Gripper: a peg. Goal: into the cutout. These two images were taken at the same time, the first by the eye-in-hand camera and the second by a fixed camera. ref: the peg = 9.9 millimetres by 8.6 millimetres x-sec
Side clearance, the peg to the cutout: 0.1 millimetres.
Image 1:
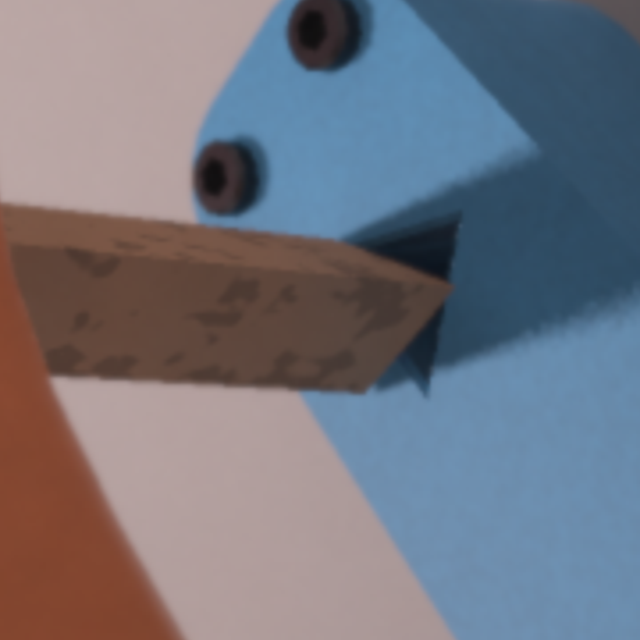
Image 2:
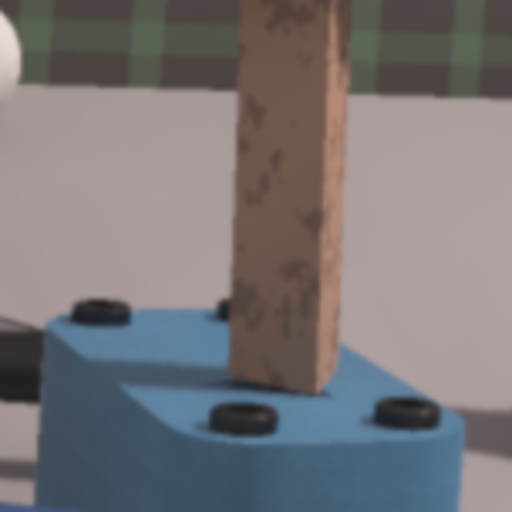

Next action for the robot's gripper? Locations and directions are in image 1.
Turn the peg 29.5 deg counterclockwise, as seen from its tail end. Move the peg 1 mm up in the image and 1 mm toward the camera. Then guide it straight in.
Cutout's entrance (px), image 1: [401, 287]
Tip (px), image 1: [383, 305]
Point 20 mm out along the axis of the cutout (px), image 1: [140, 274]
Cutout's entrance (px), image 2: [274, 383]
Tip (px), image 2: [293, 379]
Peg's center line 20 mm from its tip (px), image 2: [302, 145]
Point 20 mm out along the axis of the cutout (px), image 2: [290, 148]
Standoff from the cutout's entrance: 0 mm
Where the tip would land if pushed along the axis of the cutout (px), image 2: [293, 383]
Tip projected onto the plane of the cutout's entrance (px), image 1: [386, 306]
